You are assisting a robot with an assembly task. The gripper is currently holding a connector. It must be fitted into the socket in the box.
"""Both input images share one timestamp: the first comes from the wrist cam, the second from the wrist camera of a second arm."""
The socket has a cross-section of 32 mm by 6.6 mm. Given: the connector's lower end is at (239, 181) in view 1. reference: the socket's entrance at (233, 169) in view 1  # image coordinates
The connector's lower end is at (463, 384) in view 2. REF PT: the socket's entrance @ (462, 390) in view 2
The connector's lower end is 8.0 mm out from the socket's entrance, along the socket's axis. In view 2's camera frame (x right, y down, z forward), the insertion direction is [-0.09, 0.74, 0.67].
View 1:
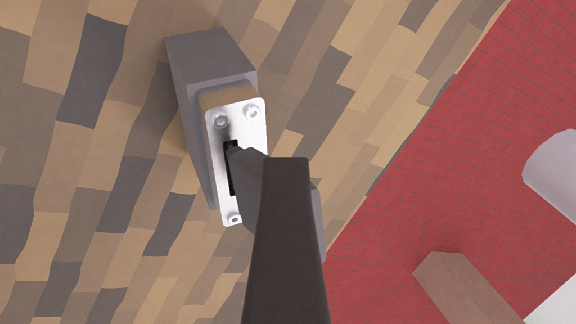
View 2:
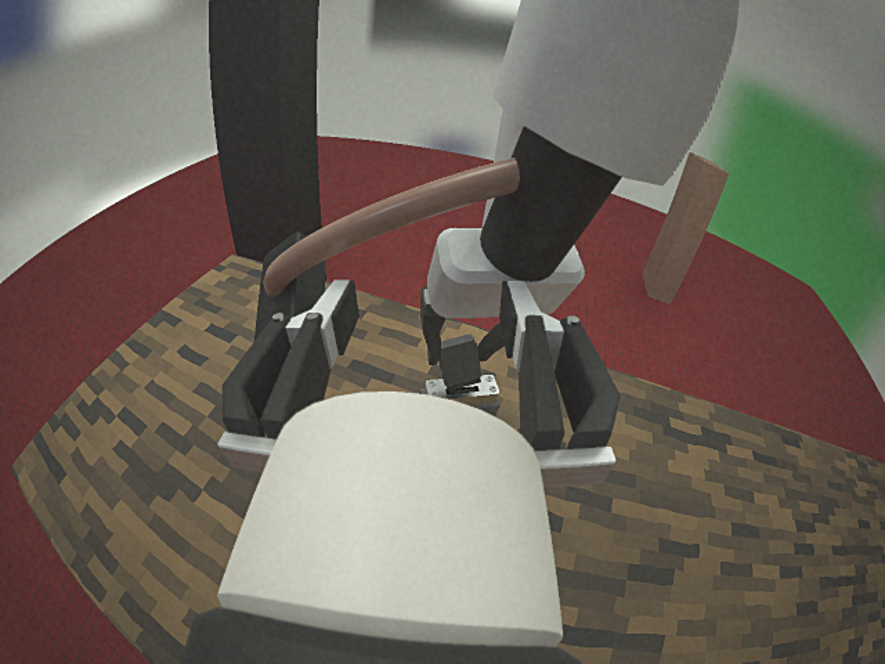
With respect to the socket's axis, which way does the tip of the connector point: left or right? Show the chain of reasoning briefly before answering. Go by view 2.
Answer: Tip at (463, 384)
30 mm back along its center line: (458, 358)
If it were straight, that would be at (469, 362)
The difference has a component of 11.2 px left
At about 1.16 px/mm, that's 11.2 / 1.16 = 9.7 mm
Its rear end leans asin(9.7 / 30) = 19° that way, so its tip points right
=> Right
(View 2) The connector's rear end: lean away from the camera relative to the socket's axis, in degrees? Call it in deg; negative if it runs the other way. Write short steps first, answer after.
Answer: Tip at (463, 384)
30 mm back along its center line: (458, 358)
If it were straight, that would be at (469, 362)
The difference has a component of 2.6 px away from the camera
At about 0.83 px/mm, that's 2.6 / 0.83 = 3.1 mm
Its rear end leans asin(3.1 / 30) = 6° that way, so its tip points toward the camera
=> 6
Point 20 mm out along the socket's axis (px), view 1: (248, 200)
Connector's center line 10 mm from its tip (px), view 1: (251, 189)
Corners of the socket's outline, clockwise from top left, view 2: (445, 389), (477, 385), (479, 391), (446, 394)
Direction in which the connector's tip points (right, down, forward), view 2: [0.20, 0.83, 0.51]
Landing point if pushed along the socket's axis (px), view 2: (462, 390)
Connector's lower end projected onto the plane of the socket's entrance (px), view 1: (233, 169)
